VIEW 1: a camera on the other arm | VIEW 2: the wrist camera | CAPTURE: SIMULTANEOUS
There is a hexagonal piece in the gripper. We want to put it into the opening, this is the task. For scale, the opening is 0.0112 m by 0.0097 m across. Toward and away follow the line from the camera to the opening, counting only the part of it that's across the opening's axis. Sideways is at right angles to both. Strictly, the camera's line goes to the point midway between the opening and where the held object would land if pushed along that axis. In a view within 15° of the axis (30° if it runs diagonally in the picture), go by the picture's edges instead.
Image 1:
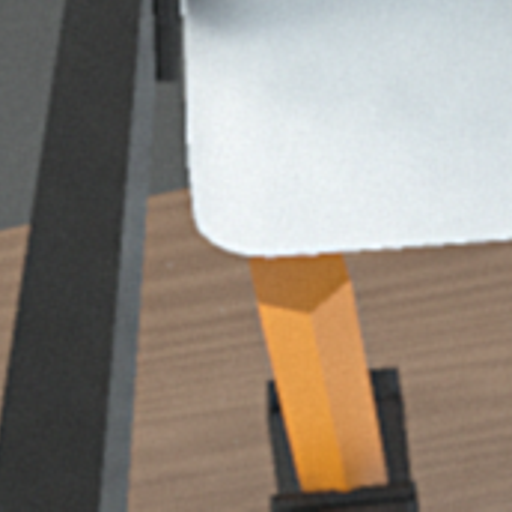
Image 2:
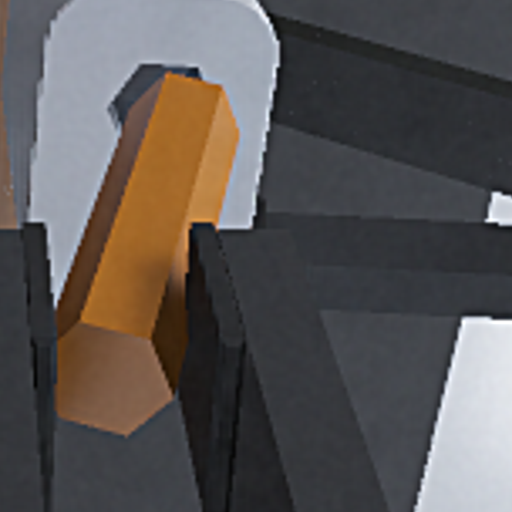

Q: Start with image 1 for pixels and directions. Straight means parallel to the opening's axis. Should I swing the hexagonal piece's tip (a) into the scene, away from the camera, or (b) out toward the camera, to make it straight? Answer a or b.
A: a

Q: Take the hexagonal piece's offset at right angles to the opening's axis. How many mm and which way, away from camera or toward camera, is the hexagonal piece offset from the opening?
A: 1.0 mm toward the camera.

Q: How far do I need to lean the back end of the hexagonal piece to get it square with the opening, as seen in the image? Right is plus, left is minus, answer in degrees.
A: -7°

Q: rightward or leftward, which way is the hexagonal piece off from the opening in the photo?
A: leftward

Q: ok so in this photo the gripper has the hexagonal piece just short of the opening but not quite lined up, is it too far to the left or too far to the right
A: too far to the left

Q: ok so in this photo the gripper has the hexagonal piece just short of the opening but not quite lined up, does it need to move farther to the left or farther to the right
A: farther to the right
